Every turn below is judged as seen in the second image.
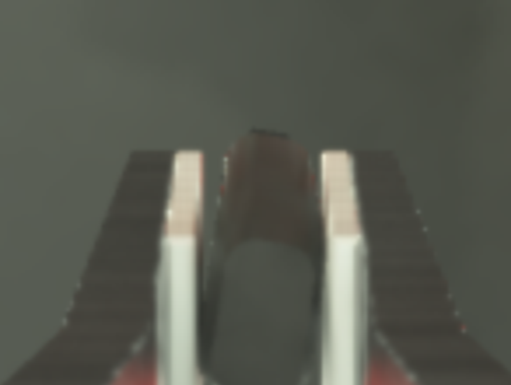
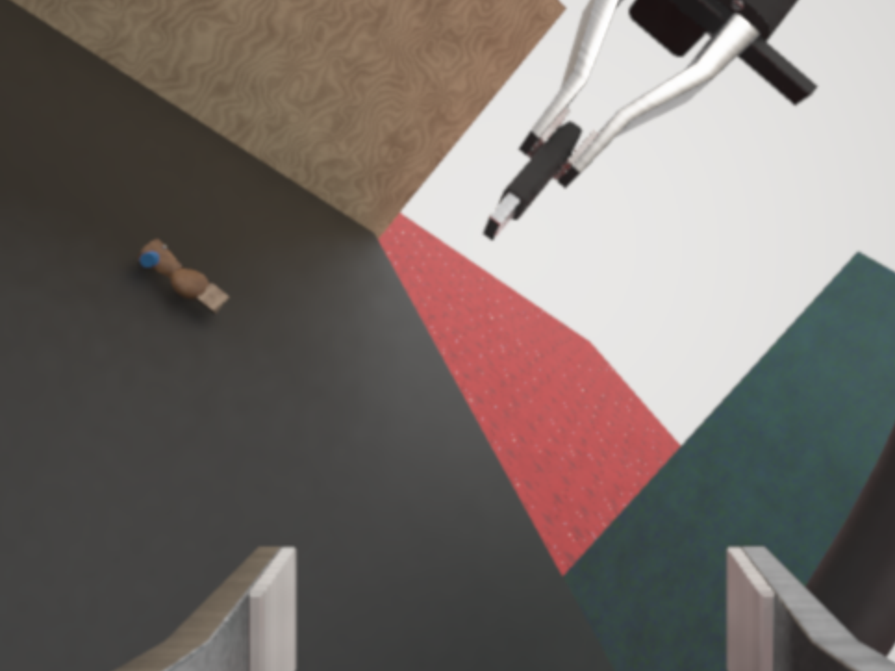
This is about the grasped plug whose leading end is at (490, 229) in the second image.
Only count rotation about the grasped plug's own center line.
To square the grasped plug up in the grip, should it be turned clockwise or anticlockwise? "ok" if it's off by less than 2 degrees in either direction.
clockwise
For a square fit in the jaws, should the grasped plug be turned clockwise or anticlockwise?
clockwise
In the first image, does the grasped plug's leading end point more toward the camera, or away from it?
away
